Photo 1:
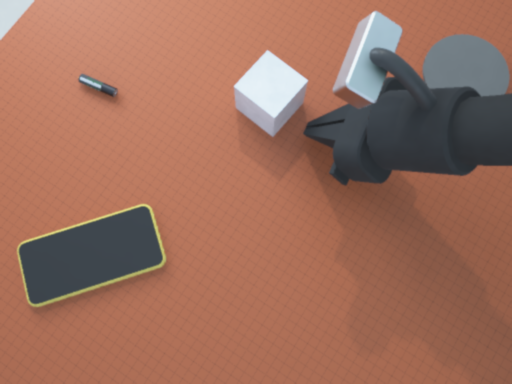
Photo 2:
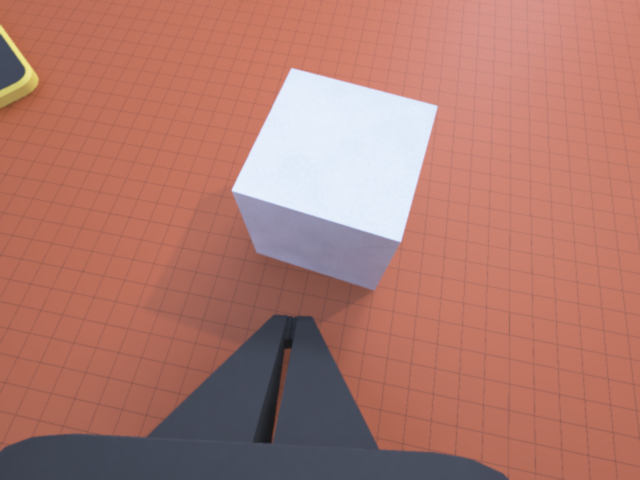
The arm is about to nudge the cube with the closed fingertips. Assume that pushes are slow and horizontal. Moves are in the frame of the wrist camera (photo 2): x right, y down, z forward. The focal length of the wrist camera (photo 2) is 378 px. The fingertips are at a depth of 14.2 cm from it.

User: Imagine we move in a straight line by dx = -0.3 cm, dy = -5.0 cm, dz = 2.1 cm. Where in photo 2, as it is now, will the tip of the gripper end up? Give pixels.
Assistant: (290, 193)

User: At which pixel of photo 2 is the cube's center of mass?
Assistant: (336, 188)

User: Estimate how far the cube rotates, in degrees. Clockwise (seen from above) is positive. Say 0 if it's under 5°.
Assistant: 31

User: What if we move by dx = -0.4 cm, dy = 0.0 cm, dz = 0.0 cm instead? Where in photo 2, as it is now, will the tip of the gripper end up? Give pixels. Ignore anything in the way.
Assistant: (282, 320)
